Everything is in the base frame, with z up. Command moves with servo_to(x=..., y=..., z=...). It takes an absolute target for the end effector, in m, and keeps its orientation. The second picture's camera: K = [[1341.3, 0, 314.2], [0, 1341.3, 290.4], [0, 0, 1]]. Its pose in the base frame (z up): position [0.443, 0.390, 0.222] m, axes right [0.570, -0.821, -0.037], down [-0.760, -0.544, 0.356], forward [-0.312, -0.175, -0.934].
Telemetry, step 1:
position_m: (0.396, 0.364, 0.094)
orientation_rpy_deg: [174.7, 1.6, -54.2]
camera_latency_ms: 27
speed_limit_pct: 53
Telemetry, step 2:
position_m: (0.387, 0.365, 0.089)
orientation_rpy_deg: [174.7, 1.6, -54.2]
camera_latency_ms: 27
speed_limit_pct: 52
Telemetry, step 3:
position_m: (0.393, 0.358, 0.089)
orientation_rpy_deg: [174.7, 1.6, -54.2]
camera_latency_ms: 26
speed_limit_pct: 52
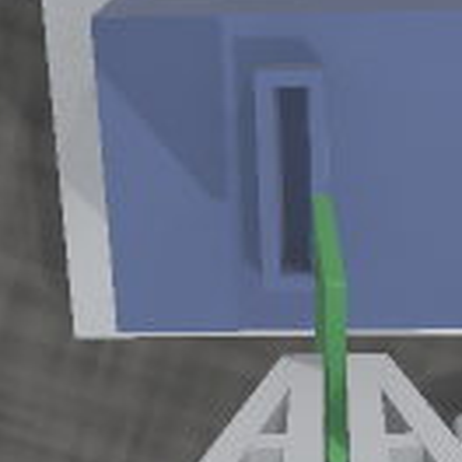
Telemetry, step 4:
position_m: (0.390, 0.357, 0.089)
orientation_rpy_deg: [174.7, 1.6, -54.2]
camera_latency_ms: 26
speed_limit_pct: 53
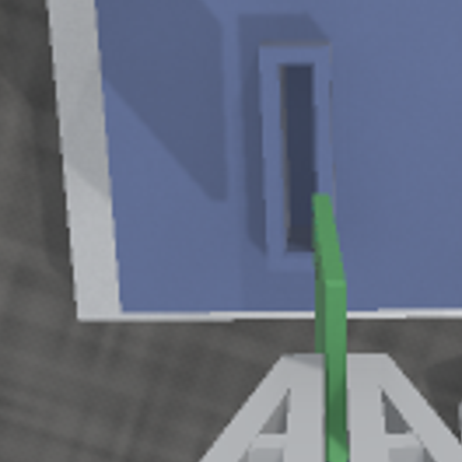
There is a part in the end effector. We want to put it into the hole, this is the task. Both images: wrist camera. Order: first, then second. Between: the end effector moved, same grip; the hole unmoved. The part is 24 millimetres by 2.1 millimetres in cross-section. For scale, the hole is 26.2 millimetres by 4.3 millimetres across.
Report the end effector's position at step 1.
(0.396, 0.364, 0.094)
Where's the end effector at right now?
(0.390, 0.357, 0.089)
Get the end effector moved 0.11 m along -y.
servo_to(x=0.390, y=0.247, z=0.089)
